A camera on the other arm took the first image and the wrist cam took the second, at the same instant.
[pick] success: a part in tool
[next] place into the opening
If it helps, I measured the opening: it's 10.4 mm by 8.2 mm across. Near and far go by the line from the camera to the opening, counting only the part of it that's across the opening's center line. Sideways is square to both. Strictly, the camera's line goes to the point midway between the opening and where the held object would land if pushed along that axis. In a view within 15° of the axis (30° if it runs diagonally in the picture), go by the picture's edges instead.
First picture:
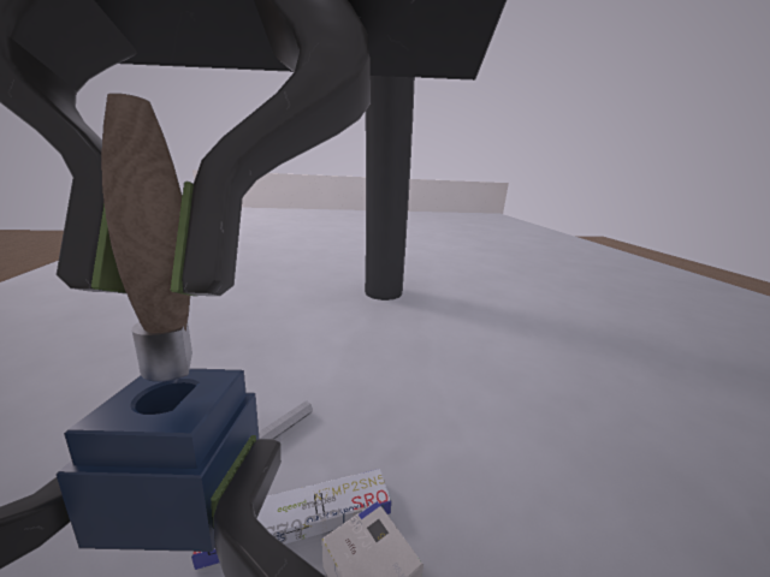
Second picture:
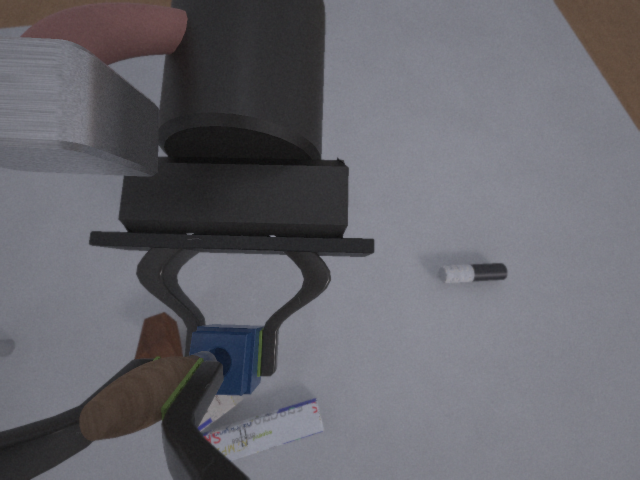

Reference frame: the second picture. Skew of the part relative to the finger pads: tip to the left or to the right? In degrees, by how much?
0 deg

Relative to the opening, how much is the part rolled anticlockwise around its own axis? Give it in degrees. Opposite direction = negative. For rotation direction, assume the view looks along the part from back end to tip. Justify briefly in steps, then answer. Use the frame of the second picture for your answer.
Across its tip, its midline runs from [199, 352] to [207, 380]
Matched to the opening, that would run from [205, 351] to [201, 381]
So it's rolled about 25° anticlockwise
Final answer: +25

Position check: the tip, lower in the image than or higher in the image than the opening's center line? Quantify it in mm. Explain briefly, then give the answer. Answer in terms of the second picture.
Tip at [203, 366], opening at [215, 363]
Gap along the axis ≈ 6.0 mm
Pushed straight in, it lands at [210, 362]
Its miss has a component of 3.0 px toward the top of the picture
Scale that way ≈ 2.88 px/mm
Offset = 3.0 / 2.88 = 1.0 mm
Final answer: Higher, 1.0 mm

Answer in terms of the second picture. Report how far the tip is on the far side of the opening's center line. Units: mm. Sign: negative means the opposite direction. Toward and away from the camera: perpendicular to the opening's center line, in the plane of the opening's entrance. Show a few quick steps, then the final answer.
The second picture: tip at [203, 366], opening at [215, 363]
The first picture: tip at [173, 367], opening at [168, 395]
Let g be the gap along the axis, d the offset away from the second picture's camera, and s the offset downward in the second picture
s ≈ -1.0 mm
In the second picture it looks 3.8 mm out along the axis: 0.38 g + 0.92 d + 0.01 s = 3.8
In the first picture it looks 4.6 mm out along the axis: 0.87 g - 0.07 d + 0.5 s = 4.6
Solving: g = 6.0 mm, d = 1.7 mm
Final answer: +1.7
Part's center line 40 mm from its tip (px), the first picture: [135, 131]
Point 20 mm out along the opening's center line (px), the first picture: [151, 295]
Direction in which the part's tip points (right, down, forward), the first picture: [-0.04, 0.96, 0.28]
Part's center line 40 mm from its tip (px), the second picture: [112, 411]
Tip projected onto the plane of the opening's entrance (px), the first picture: [178, 395]

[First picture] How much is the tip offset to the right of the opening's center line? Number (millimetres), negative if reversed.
+1.5

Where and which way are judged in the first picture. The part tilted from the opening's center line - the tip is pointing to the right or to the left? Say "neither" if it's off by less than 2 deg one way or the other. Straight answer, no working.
neither
